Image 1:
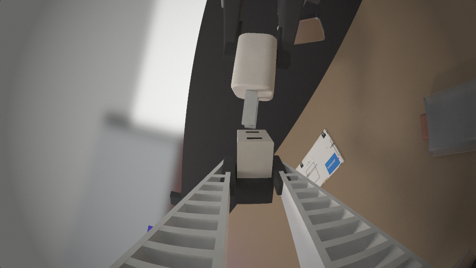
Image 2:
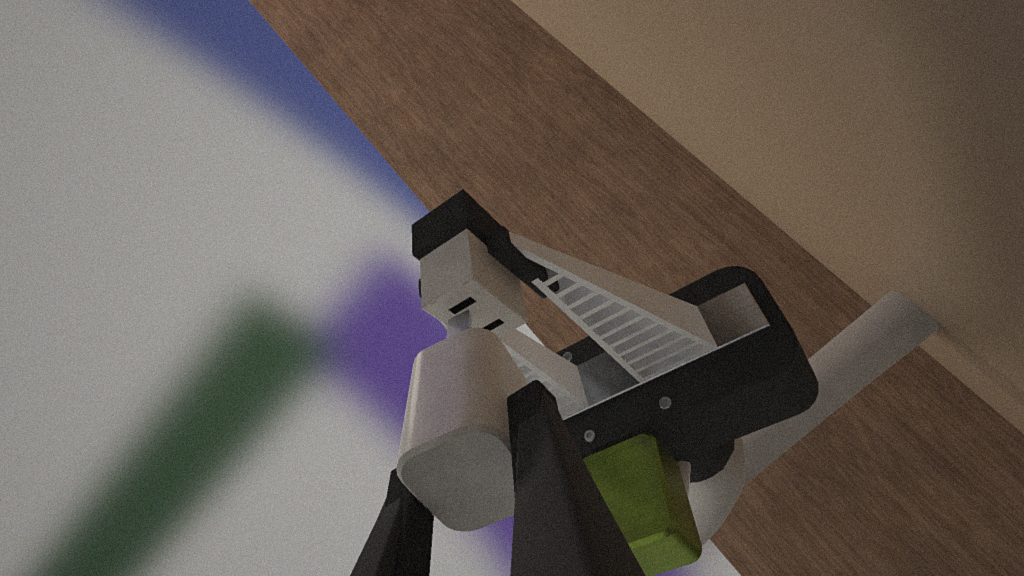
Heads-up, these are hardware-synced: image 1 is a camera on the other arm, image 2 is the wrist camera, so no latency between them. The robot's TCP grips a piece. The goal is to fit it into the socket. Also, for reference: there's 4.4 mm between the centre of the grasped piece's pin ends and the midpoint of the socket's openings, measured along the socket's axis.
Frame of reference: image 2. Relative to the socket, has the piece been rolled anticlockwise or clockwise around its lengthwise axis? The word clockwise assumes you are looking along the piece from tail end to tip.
clockwise
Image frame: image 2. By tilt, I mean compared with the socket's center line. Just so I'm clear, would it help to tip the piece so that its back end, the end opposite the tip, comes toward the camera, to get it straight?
No
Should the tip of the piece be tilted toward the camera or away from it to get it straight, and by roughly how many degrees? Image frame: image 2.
Toward the camera, 19°
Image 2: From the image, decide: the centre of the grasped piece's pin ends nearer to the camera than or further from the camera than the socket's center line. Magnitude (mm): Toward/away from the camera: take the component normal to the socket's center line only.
further, 1 mm
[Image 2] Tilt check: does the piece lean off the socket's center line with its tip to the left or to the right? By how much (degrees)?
right, 4 degrees
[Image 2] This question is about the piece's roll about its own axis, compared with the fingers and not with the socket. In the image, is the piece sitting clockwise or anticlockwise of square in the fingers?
clockwise
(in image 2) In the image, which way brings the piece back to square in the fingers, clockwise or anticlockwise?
anticlockwise
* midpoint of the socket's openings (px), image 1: x=253, y=134
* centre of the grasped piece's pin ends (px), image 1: x=248, y=126
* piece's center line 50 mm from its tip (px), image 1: x=258, y=45
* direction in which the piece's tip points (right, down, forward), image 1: [-0.13, 0.99, -0.06]
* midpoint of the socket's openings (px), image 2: x=477, y=316
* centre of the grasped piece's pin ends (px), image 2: x=471, y=333
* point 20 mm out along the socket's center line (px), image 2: x=485, y=378
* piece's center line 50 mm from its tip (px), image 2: x=471, y=483
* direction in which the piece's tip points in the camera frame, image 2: [-0.06, -0.48, 0.87]
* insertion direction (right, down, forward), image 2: [-0.14, -0.73, 0.67]
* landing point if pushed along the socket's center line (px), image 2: x=470, y=320
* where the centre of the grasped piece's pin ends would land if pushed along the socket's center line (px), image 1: x=248, y=135
